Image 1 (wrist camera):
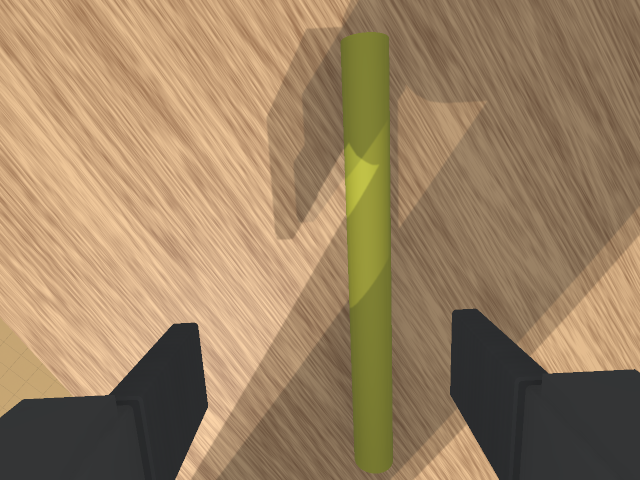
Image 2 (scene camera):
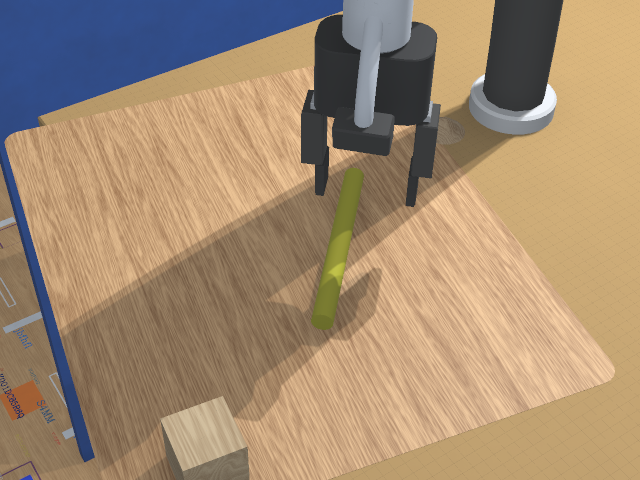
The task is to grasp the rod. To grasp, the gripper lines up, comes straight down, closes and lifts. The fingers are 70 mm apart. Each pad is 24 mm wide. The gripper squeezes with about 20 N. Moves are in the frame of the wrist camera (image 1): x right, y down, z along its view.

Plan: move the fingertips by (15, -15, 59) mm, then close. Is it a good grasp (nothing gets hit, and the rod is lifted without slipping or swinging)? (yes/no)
yes

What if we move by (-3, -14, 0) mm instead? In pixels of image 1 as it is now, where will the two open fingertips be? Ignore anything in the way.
(191, 315) and (438, 302)

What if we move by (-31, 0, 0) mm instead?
(93, 366) and (339, 353)

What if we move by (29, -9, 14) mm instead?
(306, 324) and (523, 313)

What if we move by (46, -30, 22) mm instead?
(357, 255) and (561, 245)

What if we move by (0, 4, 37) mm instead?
(234, 344) and (416, 335)
